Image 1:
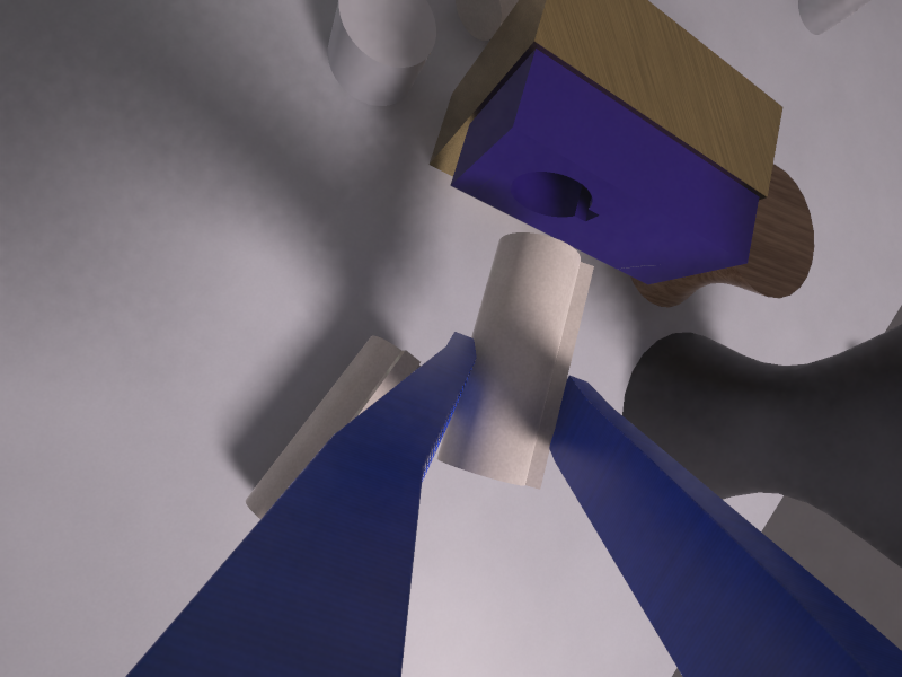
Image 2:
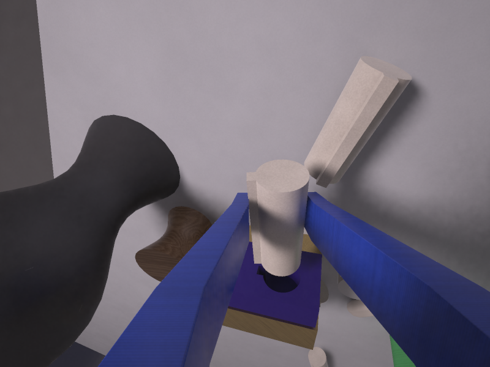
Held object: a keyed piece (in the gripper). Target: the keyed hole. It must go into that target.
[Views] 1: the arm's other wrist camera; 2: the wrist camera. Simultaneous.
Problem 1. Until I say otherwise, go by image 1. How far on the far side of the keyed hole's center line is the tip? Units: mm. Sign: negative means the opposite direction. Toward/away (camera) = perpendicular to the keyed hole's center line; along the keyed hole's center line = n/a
0
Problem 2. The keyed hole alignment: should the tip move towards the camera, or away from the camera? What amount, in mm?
0 mm
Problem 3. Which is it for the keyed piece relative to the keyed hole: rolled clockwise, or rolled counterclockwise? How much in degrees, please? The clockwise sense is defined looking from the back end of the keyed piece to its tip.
Counterclockwise, 15 deg
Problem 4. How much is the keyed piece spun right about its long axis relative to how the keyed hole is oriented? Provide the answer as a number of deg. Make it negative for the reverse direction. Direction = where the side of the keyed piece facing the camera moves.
-15
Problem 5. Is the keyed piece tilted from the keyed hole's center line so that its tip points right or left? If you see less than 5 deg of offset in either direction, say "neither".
neither
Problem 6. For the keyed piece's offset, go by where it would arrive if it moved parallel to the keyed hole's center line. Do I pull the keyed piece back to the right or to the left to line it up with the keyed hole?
left
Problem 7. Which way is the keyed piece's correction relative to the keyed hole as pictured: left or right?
Left
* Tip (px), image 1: x=538, y=252
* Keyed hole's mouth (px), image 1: x=550, y=196
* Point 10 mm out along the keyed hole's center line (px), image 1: x=542, y=226
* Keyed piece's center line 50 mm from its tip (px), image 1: x=493, y=422
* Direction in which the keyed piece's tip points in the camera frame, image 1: [0.28, -0.94, 0.18]
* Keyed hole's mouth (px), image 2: x=281, y=274
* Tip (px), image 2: x=280, y=258
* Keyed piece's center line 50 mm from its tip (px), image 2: x=281, y=196
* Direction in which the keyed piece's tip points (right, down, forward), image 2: [0.08, 0.77, 0.63]
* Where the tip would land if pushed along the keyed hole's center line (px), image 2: x=280, y=274
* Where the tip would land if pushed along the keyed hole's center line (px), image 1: x=553, y=197
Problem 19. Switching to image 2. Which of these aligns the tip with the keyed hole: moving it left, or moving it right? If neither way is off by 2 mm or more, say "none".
none
